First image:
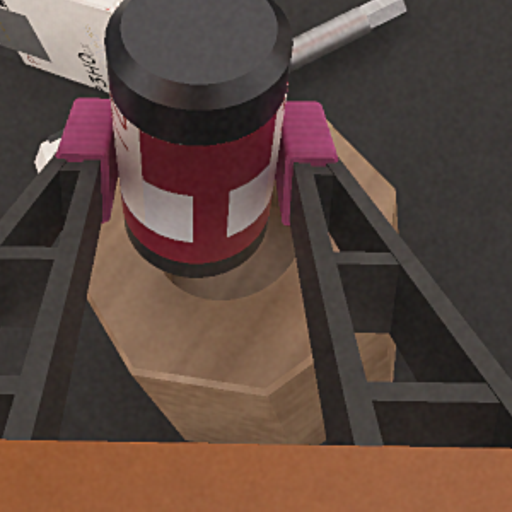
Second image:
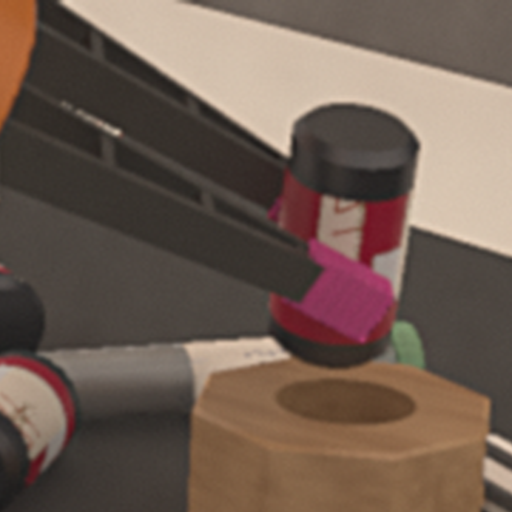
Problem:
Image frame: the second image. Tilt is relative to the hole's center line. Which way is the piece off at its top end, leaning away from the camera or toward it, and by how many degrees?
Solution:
Toward the camera, 13°
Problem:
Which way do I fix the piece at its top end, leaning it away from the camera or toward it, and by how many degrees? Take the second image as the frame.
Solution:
Away from the camera, 13°
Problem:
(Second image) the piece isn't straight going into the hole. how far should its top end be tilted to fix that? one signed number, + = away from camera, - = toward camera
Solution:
+13°
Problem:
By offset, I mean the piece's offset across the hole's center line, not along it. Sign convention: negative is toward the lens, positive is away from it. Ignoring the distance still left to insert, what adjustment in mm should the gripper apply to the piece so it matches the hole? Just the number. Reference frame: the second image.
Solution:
-2.4
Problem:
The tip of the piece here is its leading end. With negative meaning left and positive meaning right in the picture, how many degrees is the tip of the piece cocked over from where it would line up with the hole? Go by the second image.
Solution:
-4°
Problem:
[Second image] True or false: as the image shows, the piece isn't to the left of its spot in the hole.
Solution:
False
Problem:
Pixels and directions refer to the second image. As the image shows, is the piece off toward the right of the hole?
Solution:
No
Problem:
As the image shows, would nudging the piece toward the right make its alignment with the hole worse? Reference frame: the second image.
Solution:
No
